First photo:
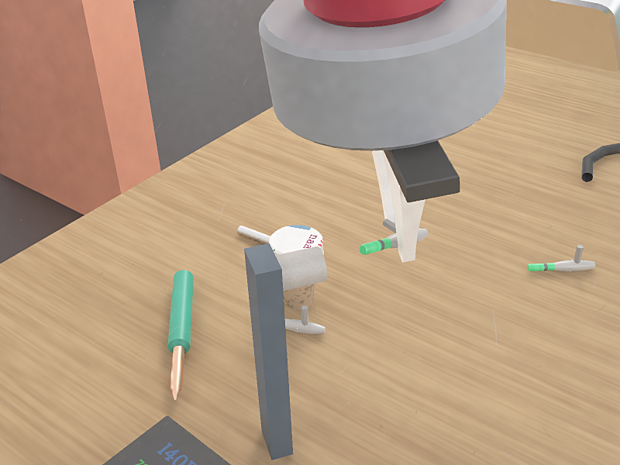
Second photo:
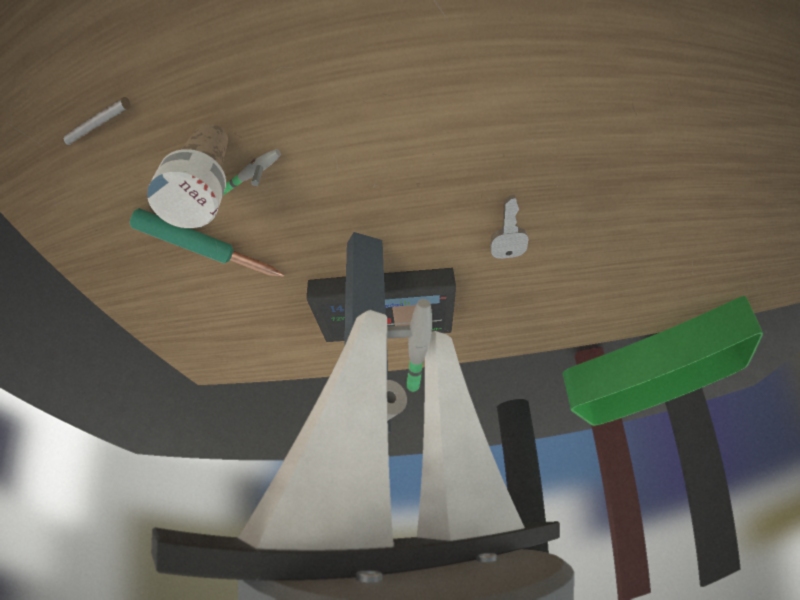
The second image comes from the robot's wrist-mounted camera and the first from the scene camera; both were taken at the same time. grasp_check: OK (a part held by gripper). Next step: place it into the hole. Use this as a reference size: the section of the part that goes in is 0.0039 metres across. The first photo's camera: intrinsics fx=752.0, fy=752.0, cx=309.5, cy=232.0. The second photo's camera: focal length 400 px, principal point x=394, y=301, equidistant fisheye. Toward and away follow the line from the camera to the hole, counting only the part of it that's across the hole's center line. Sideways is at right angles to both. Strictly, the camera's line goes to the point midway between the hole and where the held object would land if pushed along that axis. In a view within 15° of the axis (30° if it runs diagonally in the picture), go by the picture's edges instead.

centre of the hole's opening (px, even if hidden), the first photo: x=321, y=263
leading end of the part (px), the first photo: x=362, y=249
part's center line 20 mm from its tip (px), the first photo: x=398, y=240
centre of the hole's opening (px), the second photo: x=390, y=396
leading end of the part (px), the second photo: x=412, y=387
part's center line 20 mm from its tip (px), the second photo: x=418, y=344
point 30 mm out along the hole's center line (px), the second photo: x=435, y=363
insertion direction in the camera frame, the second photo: [-0.44, 0.51, 0.74]
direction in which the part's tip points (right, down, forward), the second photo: [-0.04, 0.75, 0.66]
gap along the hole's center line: 16 mm
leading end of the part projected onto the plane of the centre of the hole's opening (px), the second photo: x=390, y=402
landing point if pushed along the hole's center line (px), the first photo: x=321, y=259

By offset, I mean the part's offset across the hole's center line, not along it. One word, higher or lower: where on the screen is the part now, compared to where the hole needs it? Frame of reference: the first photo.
higher

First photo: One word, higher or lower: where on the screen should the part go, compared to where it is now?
lower

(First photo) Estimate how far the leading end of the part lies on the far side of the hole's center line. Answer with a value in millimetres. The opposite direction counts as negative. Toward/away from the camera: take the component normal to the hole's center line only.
-1

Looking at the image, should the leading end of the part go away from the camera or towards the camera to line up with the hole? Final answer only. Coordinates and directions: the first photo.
away

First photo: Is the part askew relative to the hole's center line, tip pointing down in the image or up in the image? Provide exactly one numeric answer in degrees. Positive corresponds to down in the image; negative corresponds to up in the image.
2

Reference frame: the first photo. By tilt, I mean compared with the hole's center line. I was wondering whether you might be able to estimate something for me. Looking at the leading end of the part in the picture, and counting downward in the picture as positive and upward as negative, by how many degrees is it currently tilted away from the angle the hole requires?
+2°

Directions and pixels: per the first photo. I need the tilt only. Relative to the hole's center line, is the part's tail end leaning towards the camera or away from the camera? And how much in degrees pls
27° away
